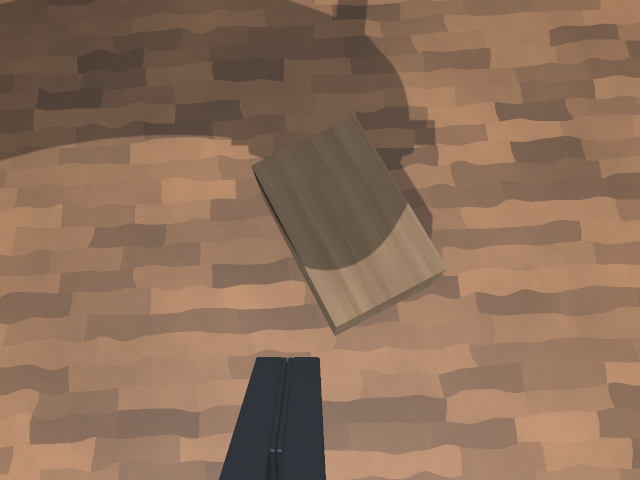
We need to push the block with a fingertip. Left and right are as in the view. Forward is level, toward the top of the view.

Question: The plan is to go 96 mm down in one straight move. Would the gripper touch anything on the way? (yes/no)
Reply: no
